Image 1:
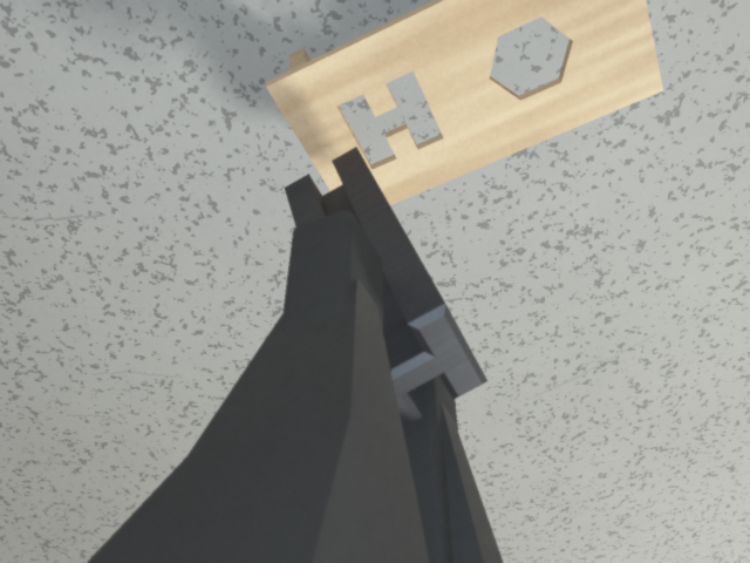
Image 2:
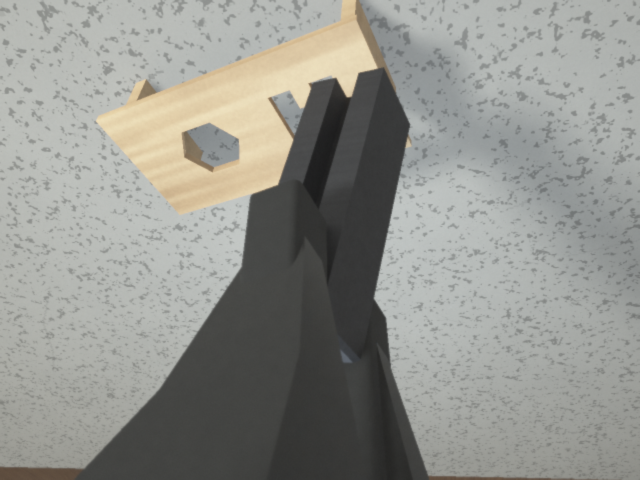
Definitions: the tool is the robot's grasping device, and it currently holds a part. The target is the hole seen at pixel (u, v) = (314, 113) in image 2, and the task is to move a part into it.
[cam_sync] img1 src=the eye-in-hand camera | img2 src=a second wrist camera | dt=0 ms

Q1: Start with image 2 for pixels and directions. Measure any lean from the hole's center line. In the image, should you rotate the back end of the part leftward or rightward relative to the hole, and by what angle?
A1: Rightward, 8.9°
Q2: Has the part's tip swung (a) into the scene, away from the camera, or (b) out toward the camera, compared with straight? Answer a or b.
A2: b
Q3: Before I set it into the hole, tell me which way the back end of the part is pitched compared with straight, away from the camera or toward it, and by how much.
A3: Away from the camera by 9.2°
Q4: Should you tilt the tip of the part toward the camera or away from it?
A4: away
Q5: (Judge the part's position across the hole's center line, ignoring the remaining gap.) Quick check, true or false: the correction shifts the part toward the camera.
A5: False
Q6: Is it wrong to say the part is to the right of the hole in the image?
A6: No
